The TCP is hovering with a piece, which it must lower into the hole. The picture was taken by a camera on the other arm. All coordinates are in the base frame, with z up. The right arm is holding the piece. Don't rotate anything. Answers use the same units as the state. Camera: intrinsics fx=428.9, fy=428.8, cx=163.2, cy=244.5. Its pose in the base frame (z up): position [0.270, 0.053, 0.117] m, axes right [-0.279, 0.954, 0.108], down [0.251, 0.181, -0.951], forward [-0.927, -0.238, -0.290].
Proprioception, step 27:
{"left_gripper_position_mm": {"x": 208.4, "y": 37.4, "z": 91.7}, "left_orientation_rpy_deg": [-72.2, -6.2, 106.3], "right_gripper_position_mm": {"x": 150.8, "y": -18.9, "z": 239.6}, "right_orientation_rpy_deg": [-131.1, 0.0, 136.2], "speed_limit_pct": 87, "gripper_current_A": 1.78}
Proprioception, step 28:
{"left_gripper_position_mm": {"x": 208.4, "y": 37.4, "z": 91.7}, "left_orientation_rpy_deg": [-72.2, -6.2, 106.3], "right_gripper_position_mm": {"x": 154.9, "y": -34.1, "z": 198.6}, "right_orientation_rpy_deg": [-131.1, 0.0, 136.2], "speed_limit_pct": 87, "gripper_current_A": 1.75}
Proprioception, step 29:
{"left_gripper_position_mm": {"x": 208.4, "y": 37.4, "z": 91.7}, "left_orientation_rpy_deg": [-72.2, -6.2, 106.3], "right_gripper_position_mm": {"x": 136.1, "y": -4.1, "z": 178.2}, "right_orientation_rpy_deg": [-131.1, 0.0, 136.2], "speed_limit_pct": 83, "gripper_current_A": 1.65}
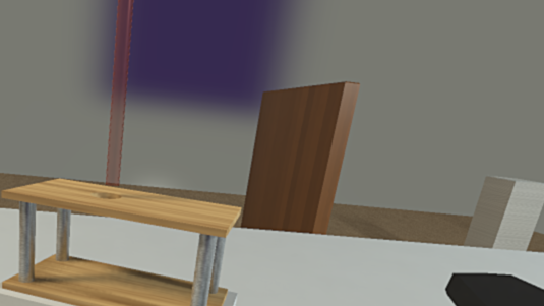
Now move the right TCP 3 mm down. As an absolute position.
{"x": 136.1, "y": -4.1, "z": 175.2}

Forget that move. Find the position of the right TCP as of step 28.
{"x": 154.9, "y": -34.1, "z": 198.6}
